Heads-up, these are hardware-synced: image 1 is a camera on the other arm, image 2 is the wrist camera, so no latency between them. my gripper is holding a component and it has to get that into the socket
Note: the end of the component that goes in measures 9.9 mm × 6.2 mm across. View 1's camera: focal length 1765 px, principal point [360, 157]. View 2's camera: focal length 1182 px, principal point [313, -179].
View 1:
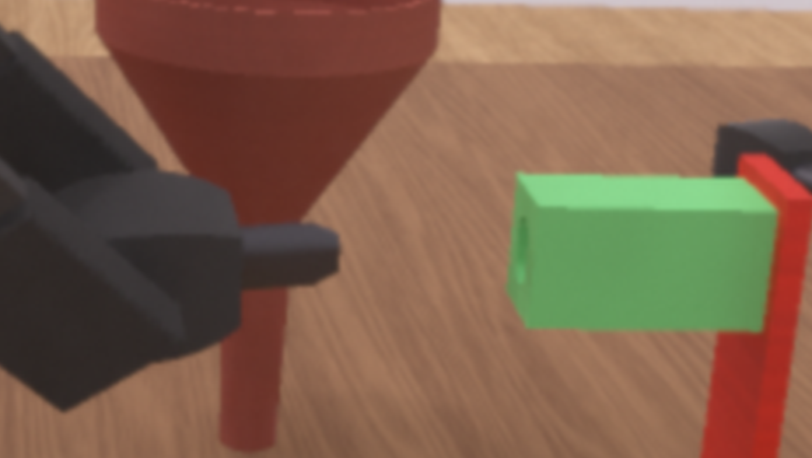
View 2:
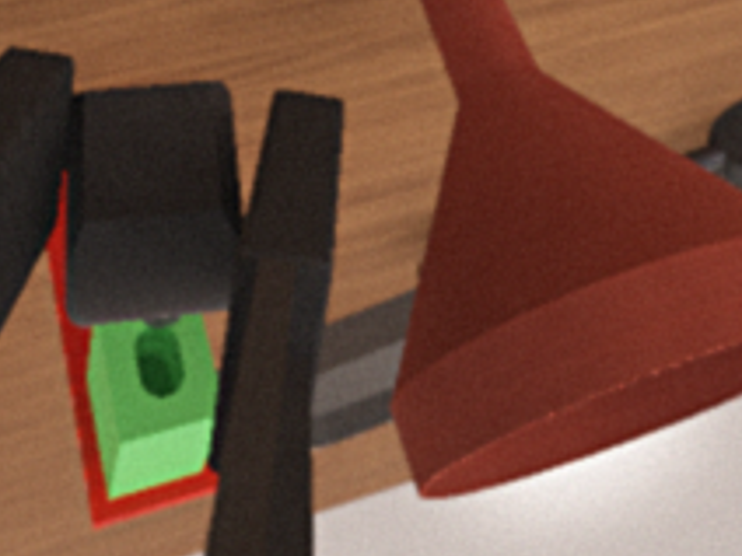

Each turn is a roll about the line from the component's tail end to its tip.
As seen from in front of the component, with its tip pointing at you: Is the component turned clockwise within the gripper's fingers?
Yes

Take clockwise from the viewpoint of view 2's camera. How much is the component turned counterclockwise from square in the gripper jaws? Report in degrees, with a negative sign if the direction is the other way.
15

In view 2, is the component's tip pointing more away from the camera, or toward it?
Away

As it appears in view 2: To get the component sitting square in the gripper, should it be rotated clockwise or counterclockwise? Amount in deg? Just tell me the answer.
Clockwise, 15°
